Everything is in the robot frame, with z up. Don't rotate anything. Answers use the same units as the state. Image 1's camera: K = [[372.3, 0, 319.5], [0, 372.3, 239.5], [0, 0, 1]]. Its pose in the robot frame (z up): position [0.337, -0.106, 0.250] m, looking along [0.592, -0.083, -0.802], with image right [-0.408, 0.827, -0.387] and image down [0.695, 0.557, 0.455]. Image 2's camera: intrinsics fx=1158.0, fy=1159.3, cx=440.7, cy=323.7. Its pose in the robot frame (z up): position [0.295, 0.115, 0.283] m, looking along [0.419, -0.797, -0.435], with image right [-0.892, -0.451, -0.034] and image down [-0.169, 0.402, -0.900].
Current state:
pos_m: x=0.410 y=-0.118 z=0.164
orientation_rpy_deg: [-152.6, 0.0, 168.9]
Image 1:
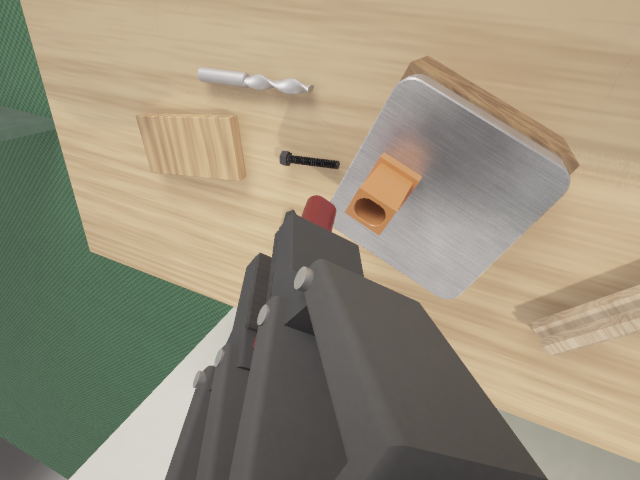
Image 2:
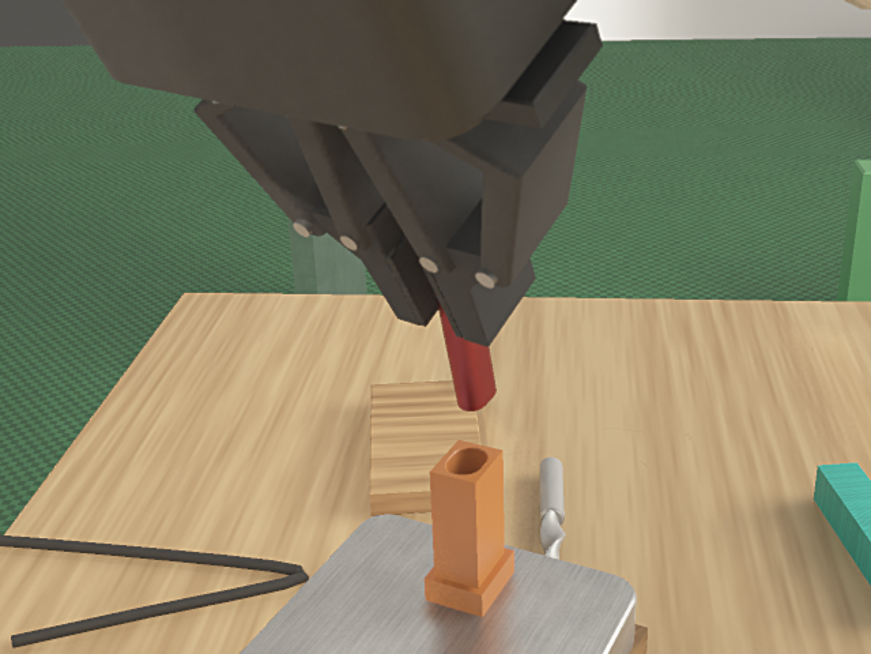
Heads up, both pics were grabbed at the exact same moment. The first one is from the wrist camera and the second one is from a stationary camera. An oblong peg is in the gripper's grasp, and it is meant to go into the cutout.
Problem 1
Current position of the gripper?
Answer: x=0.410 y=-0.118 z=0.164
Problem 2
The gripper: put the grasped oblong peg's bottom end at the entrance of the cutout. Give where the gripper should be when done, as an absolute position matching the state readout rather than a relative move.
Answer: x=0.406 y=-0.102 z=0.155
